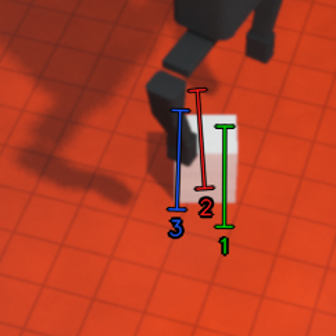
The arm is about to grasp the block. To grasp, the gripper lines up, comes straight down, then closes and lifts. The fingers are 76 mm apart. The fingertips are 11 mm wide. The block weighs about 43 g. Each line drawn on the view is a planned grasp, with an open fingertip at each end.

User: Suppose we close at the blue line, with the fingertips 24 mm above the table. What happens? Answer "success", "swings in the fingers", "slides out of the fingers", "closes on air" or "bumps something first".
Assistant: success
